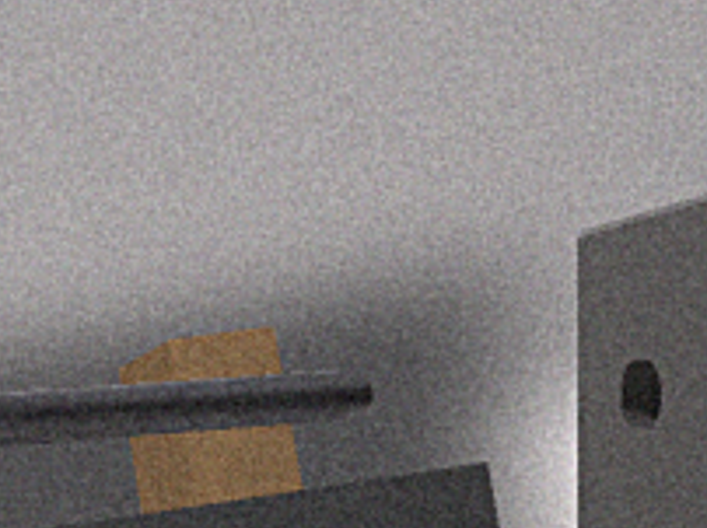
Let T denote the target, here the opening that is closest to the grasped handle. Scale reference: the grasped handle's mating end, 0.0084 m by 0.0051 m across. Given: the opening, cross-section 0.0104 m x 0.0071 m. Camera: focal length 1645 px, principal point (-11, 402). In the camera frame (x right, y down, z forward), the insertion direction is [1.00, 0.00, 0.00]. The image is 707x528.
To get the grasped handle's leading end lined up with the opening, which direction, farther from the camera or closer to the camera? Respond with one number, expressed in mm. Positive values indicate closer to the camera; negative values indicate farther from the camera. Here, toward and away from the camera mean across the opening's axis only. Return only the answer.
3.6
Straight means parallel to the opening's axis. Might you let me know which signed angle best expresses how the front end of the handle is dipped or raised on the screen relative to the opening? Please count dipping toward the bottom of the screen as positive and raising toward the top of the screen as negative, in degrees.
-3.8°
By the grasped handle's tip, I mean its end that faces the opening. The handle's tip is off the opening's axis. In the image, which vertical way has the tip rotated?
Up
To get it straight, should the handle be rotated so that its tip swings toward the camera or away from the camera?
Toward the camera
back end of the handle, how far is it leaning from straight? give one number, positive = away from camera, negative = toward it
-16.3°
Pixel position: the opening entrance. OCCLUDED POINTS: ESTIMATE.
(640, 395)
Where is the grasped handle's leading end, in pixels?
(360, 393)
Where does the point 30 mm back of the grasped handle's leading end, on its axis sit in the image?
(86, 413)
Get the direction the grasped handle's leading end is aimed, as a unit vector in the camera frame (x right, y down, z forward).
[0.96, -0.07, 0.28]
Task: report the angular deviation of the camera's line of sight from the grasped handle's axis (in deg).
61.3 degrees
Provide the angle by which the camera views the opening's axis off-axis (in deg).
68.6 degrees
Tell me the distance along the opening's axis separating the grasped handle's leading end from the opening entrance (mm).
27.4 mm
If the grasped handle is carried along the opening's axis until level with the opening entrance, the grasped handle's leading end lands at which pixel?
(626, 393)
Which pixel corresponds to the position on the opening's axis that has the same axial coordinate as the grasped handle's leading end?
(368, 395)
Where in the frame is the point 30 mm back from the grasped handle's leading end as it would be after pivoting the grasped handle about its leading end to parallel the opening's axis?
(69, 393)
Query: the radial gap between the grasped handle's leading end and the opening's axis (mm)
3.6 mm
